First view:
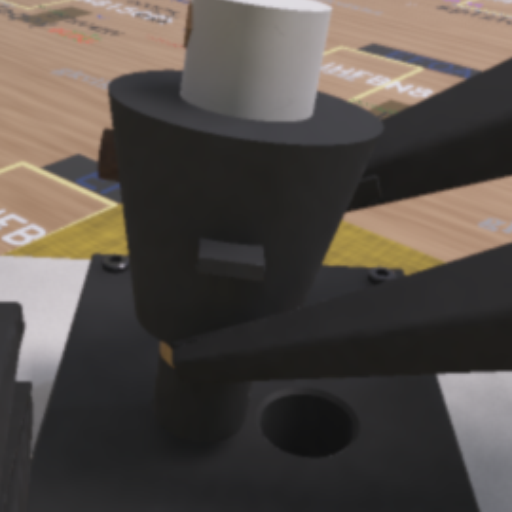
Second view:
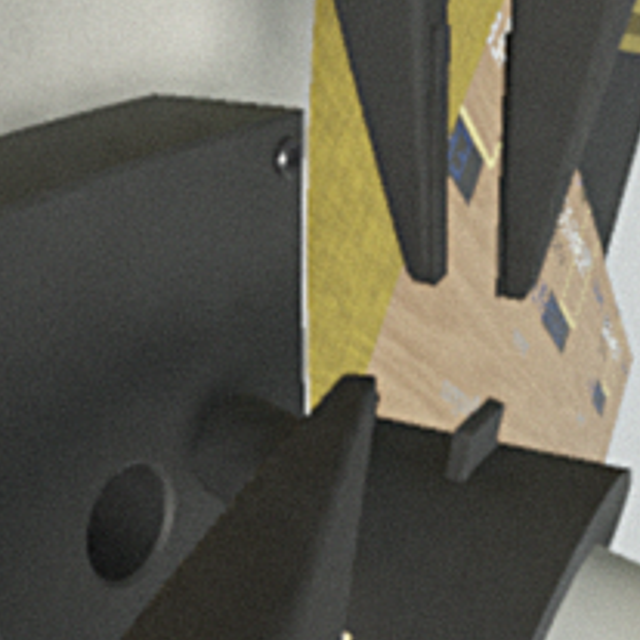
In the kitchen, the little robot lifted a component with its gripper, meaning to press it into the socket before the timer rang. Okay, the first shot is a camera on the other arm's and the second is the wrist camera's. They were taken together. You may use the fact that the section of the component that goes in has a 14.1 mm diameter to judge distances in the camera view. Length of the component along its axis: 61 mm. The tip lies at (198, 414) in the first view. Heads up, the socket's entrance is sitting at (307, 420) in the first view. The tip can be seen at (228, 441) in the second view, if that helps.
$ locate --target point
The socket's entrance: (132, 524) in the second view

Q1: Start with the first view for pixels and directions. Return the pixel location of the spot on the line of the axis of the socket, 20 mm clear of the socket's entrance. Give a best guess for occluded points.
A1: (320, 313)
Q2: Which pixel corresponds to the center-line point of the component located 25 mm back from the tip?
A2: (221, 263)
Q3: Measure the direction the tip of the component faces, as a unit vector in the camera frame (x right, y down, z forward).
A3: [-0.14, 0.91, 0.38]
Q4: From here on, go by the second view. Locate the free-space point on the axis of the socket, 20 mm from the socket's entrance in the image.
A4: (269, 582)
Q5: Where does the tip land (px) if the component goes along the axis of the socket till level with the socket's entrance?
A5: (211, 435)
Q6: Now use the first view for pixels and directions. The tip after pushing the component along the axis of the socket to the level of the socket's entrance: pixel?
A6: (198, 428)
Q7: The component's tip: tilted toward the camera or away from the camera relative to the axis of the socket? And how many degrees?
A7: toward, 7°
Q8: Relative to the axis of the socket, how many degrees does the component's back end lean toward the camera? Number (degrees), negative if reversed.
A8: -7
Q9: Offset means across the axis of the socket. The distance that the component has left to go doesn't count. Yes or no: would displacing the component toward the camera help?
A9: No
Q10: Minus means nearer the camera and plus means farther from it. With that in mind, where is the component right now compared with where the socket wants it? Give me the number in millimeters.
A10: -4.2 mm
